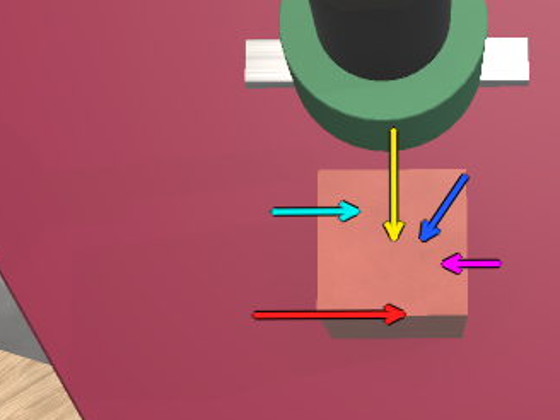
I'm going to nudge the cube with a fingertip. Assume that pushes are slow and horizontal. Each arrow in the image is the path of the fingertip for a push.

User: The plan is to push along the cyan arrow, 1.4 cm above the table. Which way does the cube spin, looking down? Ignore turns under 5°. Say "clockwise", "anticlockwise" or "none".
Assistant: clockwise

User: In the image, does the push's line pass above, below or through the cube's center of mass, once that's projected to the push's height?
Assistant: Above it

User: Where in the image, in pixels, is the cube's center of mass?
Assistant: (394, 259)

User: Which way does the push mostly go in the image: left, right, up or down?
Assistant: right

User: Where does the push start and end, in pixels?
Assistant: From (274, 211) to (355, 211)
